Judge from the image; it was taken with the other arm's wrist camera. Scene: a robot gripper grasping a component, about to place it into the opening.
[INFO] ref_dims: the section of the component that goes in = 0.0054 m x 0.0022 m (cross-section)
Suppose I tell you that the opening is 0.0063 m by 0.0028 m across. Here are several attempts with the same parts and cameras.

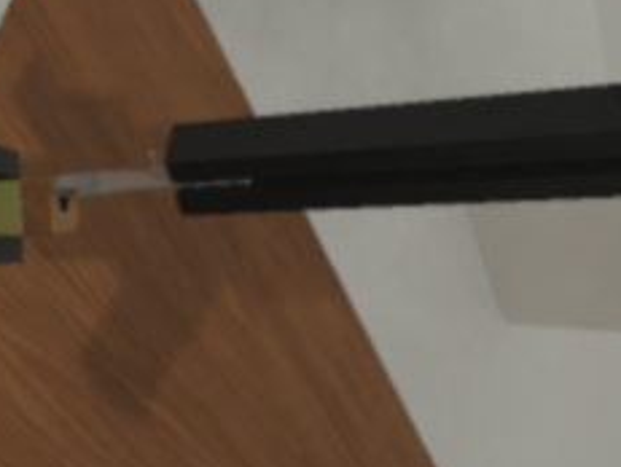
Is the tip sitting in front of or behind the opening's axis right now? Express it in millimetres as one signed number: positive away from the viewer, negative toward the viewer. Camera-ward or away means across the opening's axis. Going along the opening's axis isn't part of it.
-5.3
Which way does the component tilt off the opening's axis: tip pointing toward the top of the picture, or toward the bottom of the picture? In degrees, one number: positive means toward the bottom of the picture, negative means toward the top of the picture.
1
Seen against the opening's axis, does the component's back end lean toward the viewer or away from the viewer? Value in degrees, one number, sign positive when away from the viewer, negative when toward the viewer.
0

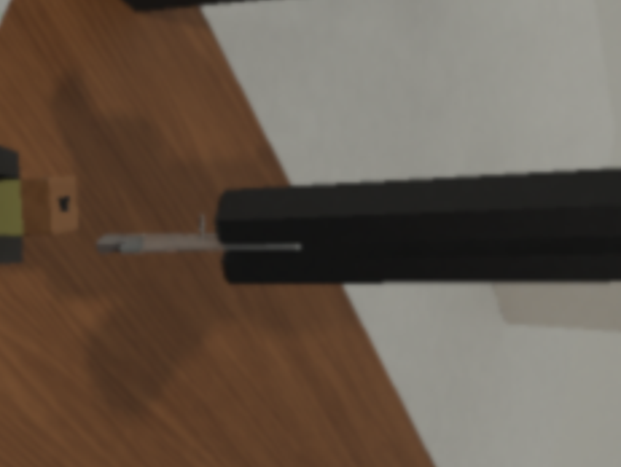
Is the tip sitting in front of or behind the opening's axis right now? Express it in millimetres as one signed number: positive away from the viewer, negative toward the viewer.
-3.1
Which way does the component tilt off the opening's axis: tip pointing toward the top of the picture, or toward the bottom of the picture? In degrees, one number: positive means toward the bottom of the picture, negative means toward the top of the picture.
0
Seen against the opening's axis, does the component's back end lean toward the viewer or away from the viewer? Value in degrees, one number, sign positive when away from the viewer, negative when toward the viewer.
0

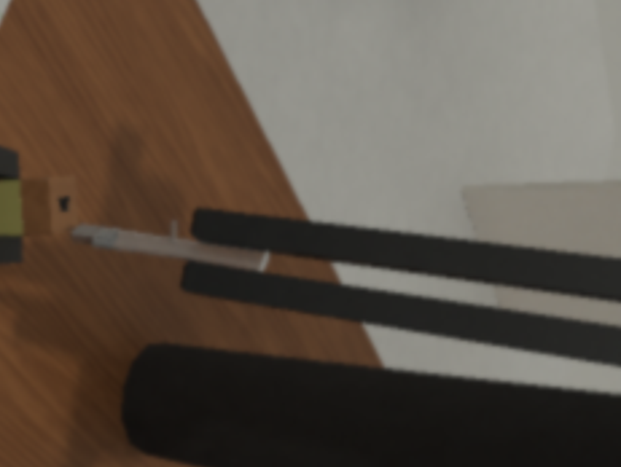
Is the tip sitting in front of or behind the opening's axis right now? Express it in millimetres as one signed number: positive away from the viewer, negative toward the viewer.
-2.6
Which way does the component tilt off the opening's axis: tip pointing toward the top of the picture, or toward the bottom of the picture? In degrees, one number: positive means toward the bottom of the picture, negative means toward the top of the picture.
-10
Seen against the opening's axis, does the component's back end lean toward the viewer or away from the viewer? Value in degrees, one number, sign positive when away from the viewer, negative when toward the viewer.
-2
